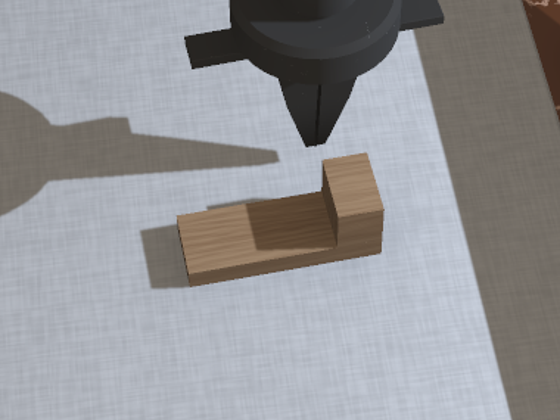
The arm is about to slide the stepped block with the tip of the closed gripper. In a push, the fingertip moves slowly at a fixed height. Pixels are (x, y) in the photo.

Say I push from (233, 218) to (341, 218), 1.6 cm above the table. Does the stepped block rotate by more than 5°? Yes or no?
No
